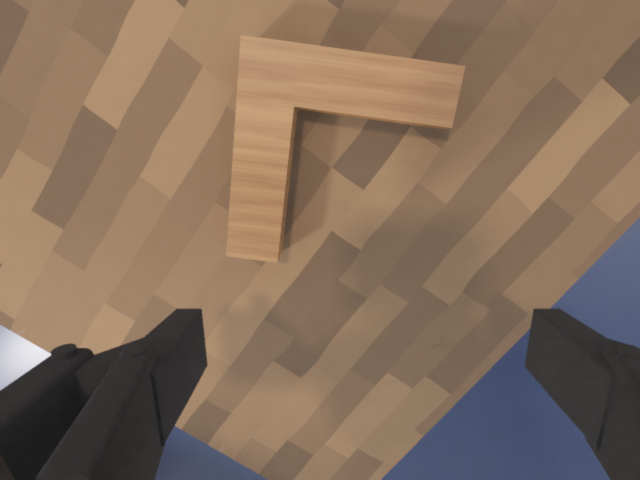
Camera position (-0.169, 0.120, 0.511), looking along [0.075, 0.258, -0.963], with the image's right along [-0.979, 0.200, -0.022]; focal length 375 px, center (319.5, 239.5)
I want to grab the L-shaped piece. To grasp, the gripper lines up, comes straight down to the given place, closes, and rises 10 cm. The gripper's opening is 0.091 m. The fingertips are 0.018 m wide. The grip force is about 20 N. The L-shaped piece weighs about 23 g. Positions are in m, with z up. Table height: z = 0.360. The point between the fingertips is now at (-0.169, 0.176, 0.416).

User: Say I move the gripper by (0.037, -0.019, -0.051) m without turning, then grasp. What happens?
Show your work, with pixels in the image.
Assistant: Open fingertips: (143, 248) and (366, 247)
Their height above the table: 0.006 m
Way in: clear.
The fingers overlap it by 0.009 m from their tips.
Width at the pads: 0.021 m
Once gripped, the pads press on it about 5° from head-on.
Weight: about 23 g
Center of mass: (309, 129), 0.049 m horizontally from the middle of where it's gripped
The pads can hold that.
Answer: It's held firmly, and lifts cleanly.
